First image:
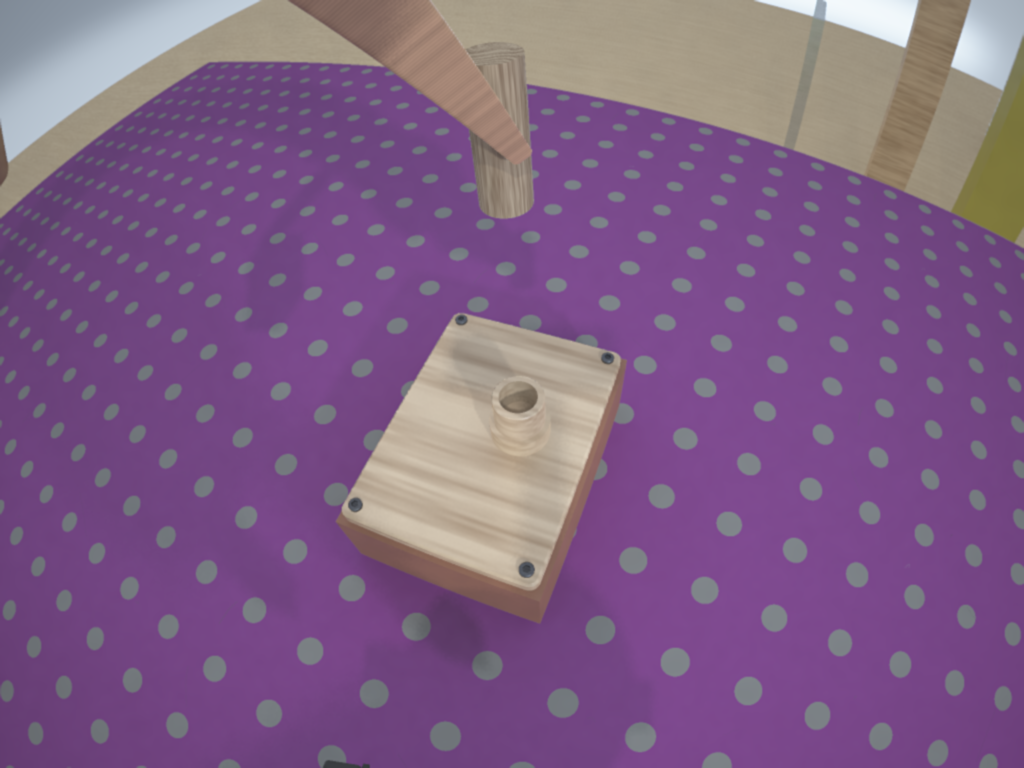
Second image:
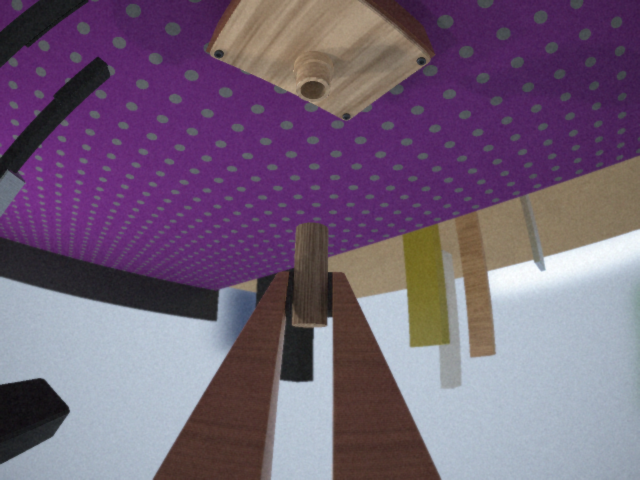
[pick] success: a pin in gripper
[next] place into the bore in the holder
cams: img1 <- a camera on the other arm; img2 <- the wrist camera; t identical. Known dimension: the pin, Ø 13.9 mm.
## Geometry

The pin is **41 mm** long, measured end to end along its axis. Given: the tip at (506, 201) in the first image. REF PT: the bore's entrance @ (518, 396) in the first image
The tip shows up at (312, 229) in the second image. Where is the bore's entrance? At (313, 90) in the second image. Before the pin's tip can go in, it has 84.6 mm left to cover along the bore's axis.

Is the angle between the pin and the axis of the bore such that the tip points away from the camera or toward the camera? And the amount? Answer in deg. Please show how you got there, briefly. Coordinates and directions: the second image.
If it were straight, the pin would be seen about 67° from end-on
It's seen about 66° from end-on
Its back end leans 67 - 66 = 1° toward the camera, so its tip points away from the camera
Answer: 1° away

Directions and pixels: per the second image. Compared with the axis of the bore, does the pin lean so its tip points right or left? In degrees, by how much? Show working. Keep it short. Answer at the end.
Tip at (312, 229)
30 mm back along its center line: (310, 298)
If it were straight, that would be at (311, 298)
The difference has a component of 1.1 px left
At about 2.51 px/mm, that's 1.1 / 2.51 = 0.4 mm
Its back end leans asin(0.4 / 30) = 1° that way, so its tip points right
Answer: 1° right
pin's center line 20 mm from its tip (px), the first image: (499, 134)
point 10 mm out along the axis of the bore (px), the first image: (516, 380)
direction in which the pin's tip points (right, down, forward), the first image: [0.08, 0.57, 0.81]
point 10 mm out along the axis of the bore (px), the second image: (312, 102)
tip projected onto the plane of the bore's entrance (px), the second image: (314, 91)
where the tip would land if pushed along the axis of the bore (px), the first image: (520, 395)
